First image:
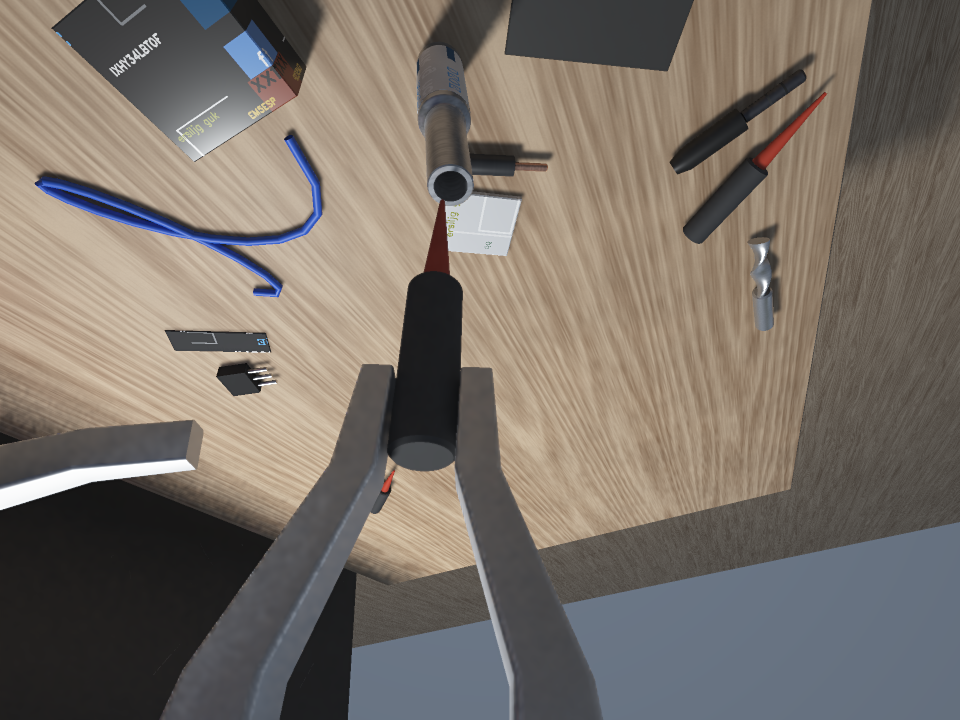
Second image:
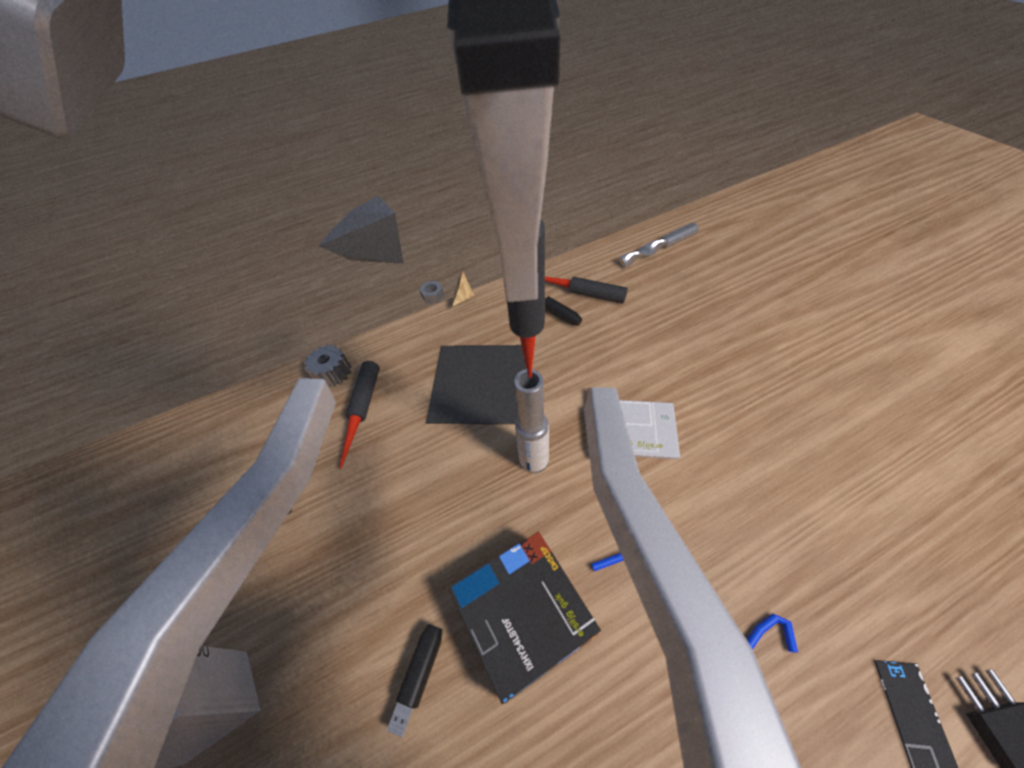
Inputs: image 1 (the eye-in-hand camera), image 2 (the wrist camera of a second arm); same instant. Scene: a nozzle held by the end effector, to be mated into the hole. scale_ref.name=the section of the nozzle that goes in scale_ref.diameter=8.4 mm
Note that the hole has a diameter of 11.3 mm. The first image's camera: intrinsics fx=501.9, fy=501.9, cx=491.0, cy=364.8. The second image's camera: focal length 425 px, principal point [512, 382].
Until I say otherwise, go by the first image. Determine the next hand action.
Swing the nozzle's rear end 5° right, pivoting on its tip. Move the nozzle 0.003 m right. Then slide it straight in.
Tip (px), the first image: [442, 201]
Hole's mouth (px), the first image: [450, 186]
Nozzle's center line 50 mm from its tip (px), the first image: [433, 313]
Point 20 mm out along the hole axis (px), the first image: [454, 223]
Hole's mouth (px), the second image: [528, 380]
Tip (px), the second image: [529, 376]
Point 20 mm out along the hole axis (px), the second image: [526, 355]
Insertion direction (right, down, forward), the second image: [0.07, 0.58, 0.81]
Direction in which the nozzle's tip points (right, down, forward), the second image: [0.06, 0.51, 0.86]
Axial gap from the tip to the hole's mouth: 0.007 m
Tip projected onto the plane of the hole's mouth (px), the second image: [530, 384]
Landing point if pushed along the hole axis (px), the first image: [441, 188]
